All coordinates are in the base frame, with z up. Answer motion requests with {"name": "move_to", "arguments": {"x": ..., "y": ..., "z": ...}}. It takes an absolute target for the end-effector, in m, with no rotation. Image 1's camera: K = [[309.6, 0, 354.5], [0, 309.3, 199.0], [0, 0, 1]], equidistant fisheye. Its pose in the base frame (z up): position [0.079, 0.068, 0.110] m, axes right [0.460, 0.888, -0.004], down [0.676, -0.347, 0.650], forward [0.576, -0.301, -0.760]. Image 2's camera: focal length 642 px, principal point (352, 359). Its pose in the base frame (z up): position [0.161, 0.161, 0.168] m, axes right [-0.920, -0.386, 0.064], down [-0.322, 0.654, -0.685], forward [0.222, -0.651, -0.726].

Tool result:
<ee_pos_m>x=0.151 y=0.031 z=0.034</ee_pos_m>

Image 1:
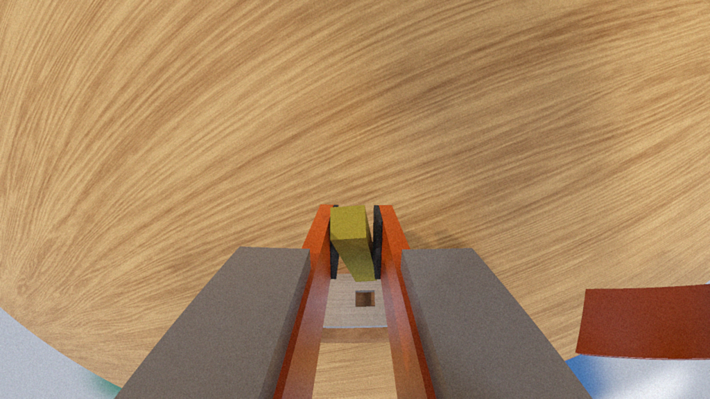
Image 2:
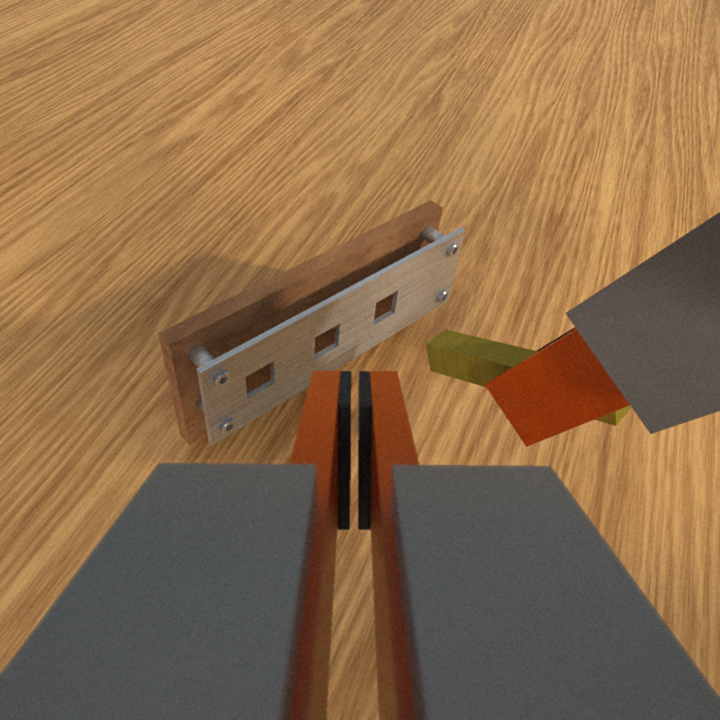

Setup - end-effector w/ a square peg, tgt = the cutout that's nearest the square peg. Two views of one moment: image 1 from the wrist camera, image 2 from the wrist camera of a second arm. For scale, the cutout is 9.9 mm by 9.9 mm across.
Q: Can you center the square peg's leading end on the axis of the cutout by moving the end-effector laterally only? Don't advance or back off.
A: {"name": "move_to", "arguments": {"x": 0.151, "y": 0.030, "z": 0.034}}

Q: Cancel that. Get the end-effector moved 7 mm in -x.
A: {"name": "move_to", "arguments": {"x": 0.144, "y": 0.031, "z": 0.034}}
